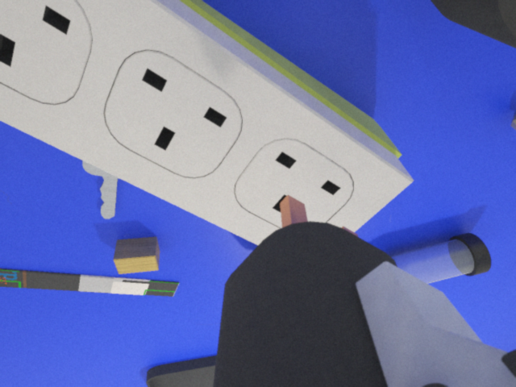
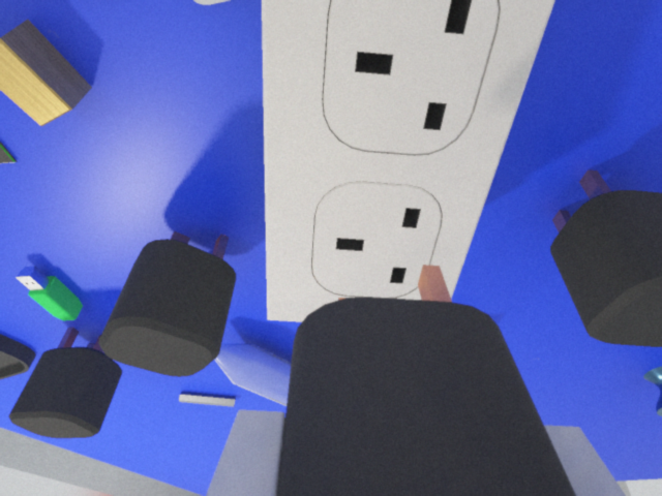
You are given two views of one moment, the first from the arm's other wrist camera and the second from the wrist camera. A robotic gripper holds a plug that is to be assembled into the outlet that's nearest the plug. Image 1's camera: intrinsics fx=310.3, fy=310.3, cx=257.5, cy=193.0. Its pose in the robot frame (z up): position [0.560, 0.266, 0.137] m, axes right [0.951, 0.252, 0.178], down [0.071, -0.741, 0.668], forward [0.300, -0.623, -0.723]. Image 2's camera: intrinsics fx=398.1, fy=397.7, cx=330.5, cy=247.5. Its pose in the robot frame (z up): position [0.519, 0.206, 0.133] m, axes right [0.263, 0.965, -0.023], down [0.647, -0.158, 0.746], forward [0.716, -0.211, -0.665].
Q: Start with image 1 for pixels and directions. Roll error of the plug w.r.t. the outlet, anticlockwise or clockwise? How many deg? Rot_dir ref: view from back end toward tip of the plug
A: 0.0°
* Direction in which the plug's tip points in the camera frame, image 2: [0.00, -0.58, 0.81]
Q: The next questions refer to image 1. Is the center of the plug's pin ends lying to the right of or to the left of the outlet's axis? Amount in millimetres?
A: Right, 0.1 mm
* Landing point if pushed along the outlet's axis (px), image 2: [373, 246]
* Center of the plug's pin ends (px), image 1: [301, 236]
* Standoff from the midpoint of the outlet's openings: 25.8 mm
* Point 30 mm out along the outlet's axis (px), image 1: [302, 245]
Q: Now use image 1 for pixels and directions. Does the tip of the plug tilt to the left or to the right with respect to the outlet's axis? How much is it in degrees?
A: 0.0°
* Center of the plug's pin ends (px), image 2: [382, 304]
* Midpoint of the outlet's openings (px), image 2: [373, 246]
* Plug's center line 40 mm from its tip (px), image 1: [320, 359]
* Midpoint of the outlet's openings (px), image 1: [293, 191]
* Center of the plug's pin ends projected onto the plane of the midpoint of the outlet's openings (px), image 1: [294, 191]
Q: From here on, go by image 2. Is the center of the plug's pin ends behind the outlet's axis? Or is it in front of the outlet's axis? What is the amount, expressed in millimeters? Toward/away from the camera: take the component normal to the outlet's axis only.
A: Behind, 0.2 mm
